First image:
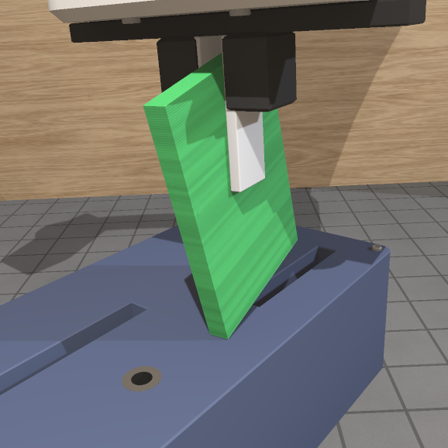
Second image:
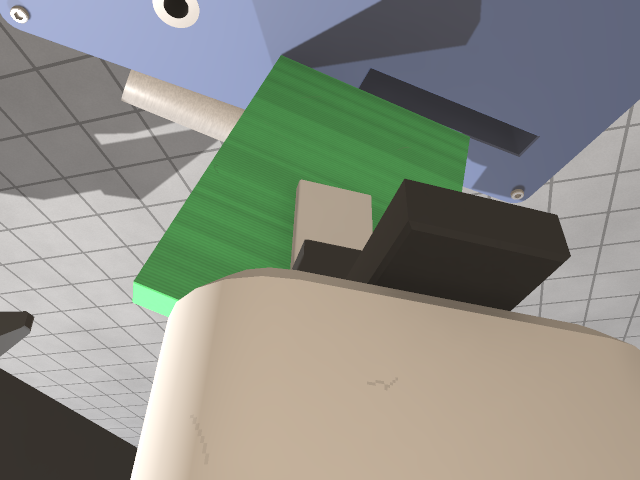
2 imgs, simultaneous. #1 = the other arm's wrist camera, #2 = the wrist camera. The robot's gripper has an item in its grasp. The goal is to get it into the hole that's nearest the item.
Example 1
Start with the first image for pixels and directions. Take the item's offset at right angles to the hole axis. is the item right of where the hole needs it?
no

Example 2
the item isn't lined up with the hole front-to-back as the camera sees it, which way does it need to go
back, away from the camera

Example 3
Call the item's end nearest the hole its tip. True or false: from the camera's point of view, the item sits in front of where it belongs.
True

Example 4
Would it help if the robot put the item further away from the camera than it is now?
Yes

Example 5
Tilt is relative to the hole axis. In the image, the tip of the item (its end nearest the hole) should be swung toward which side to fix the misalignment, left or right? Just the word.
left

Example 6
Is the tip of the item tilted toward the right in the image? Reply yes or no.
yes

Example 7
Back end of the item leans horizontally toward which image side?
Left

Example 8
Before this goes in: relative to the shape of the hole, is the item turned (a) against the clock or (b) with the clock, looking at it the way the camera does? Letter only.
a

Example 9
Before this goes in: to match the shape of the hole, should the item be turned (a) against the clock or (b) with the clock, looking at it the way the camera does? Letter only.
b

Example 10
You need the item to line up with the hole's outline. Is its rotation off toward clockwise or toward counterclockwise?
It's off toward counterclockwise.

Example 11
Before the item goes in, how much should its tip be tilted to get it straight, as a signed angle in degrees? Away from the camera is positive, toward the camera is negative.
-12.4°

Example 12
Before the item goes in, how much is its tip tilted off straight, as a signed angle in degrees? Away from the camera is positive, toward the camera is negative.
+12.4°
